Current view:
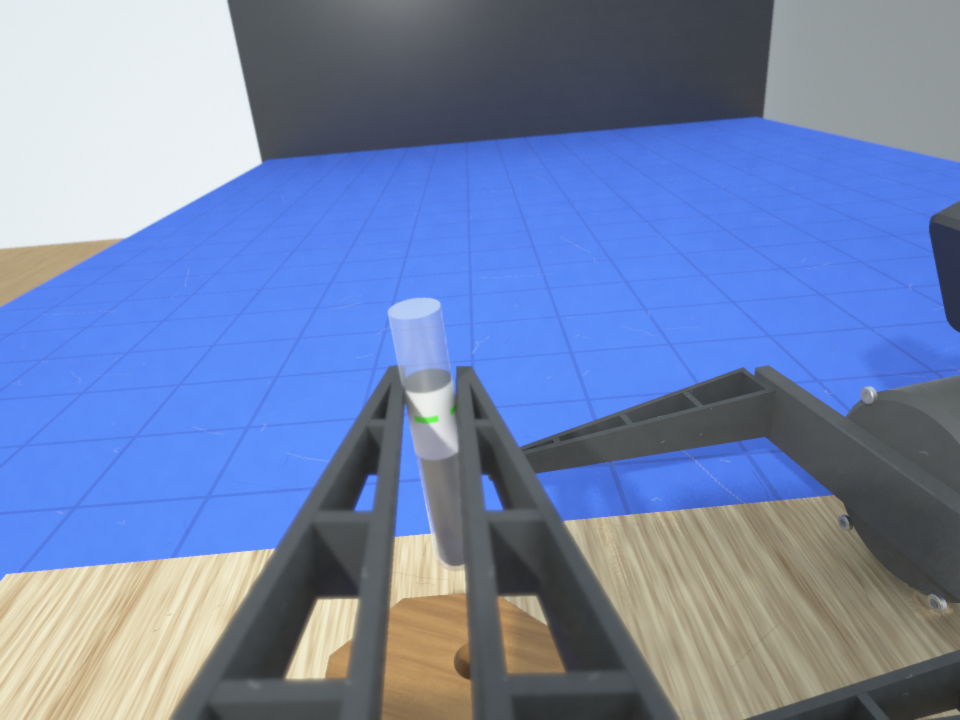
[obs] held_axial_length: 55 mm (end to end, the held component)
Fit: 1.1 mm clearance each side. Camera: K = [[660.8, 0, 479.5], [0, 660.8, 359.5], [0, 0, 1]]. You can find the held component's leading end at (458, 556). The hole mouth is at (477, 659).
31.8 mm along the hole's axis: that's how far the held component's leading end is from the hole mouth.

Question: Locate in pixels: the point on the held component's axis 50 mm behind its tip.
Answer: (419, 336)
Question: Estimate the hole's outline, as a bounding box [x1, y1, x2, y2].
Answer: [453, 640, 501, 680]
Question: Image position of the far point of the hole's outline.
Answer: (475, 640)
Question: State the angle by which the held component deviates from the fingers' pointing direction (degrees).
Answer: 87°
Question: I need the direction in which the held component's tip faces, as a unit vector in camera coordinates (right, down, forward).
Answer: [0.12, 0.88, 0.46]
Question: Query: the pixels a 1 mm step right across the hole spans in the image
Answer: 4.4
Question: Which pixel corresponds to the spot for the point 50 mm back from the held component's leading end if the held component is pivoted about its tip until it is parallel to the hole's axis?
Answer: (430, 330)
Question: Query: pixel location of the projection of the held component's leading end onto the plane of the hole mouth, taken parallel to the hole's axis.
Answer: (471, 666)
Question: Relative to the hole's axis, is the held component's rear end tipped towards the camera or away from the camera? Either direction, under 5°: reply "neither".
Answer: neither
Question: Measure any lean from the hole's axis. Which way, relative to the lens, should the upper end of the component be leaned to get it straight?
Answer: Away from the lens
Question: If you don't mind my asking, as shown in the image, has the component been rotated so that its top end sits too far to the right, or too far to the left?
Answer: Its top end sits 2° too far to the left.
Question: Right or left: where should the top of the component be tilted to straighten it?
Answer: right
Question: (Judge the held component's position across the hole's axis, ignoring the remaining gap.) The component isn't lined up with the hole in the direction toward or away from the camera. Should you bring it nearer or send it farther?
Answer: Farther
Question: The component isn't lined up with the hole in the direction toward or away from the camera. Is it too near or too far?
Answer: Too near
